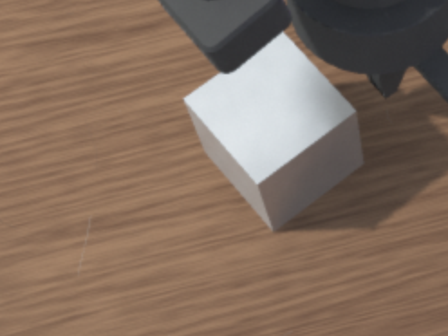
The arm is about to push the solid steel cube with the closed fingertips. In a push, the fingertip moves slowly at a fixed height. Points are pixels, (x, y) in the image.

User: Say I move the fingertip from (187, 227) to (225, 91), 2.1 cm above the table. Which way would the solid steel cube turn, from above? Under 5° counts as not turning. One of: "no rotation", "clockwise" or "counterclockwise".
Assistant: clockwise
